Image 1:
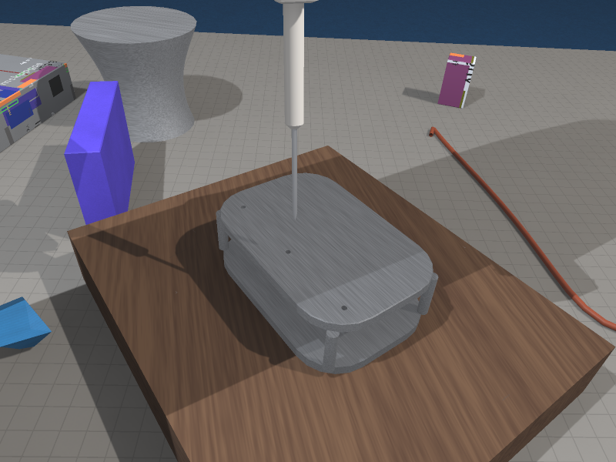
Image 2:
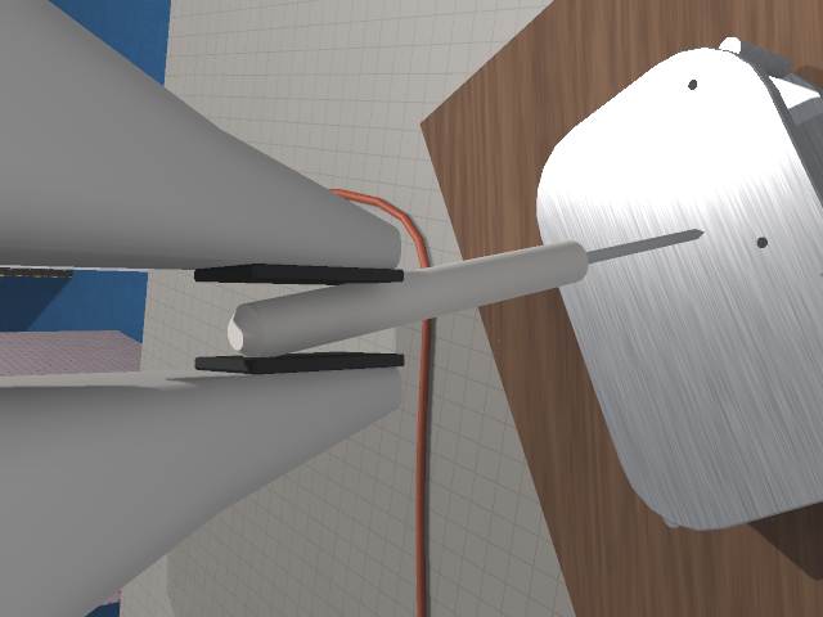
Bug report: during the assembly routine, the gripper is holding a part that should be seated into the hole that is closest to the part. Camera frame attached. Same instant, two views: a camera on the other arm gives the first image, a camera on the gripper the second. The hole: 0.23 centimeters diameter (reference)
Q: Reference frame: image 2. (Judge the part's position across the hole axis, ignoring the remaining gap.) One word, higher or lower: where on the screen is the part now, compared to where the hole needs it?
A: higher

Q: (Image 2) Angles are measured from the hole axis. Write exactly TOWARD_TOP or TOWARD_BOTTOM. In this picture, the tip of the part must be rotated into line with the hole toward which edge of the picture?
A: TOWARD_BOTTOM

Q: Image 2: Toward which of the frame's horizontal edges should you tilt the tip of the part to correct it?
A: Toward the bottom edge

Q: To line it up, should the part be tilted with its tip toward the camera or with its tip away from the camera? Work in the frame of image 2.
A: Tilt it 2° with its tip toward the camera.

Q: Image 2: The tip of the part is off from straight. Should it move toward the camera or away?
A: toward

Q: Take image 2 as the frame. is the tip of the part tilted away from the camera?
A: yes

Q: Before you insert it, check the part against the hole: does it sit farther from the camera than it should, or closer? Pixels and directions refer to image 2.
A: Farther
